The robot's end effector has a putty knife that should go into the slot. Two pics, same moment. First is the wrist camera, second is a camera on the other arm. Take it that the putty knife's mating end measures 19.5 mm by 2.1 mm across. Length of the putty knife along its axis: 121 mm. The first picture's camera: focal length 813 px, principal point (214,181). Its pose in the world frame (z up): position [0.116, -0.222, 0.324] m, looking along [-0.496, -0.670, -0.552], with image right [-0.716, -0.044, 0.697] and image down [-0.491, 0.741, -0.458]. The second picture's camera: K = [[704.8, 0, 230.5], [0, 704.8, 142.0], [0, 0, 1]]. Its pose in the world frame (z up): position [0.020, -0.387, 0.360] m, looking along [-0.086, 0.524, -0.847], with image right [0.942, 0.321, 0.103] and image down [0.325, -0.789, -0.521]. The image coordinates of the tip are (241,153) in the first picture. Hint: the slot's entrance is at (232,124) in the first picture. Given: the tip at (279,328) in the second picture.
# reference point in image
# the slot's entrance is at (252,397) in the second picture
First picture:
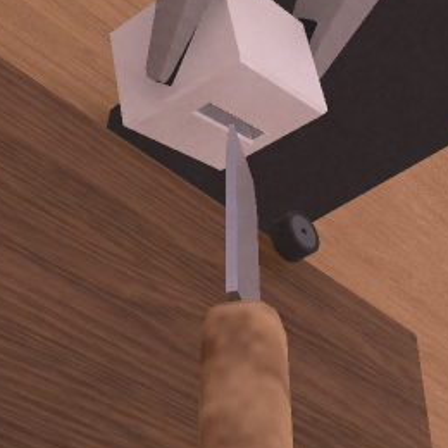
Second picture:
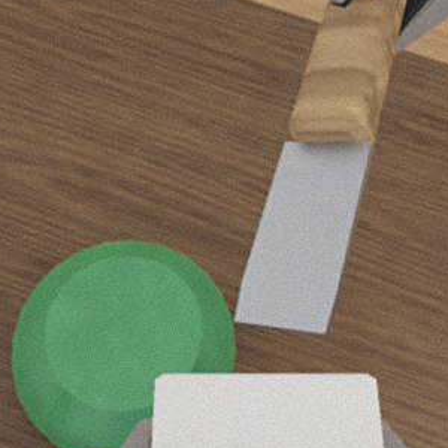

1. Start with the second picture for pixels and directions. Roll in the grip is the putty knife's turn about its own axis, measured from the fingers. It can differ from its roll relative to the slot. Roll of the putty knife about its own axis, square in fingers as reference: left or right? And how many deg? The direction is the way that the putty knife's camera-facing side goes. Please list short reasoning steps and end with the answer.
Across its tip, its midline runs from (235,322) to (325,334)
Square in the fingers, that would run from (241,327) to (319,328)
So it's rolled about 15° right
Answer: 15° right
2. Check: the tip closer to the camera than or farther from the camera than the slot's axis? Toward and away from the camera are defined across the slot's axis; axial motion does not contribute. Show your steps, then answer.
The second picture: tip at (279,328), slot at (252,397)
The first picture: tip at (241,153), slot at (232,124)
Let g be the gap along the axis, d the offset away from the second picture's camera, and s the offset to the right in the second picture
s ≈ 5.2 mm
In the second picture it looks 11.9 mm out along the axis: 0.98 g - 0.22 d = 11.9
In the first picture it looks 0.6 mm across the axis (right is positive): -0.88 d - 0.47 s = 0.6
Solving: g = 11.4 mm, d = -3.5 mm
Answer: Closer
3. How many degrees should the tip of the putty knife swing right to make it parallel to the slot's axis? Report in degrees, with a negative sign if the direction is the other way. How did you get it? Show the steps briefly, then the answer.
Tip at (279,328)
50 mm back along its center line: (336,112)
If it were straight, that would be at (270,105)
The difference has a component of 65.7 px right
At about 4.57 px/mm, that's 65.7 / 4.57 = 14.4 mm
Its rear end leans asin(14.4 / 50) = 17° that way, so its tip points left
Answer: 17
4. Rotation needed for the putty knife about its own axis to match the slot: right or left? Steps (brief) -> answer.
Across its tip, its midline runs from (235,322) to (325,334)
Matched to the slot, that would run from (231,314) to (328,342)
So it's rolled about 25° left
Answer: Right
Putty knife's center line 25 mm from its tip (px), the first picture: (243,247)
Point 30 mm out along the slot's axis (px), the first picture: (258,243)
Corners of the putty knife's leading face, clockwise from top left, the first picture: (228,124), (233,123), (253,180), (248,181)
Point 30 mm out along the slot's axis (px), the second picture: (249,242)
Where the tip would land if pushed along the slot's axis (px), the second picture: (281,392)
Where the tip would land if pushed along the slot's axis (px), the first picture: (231,109)
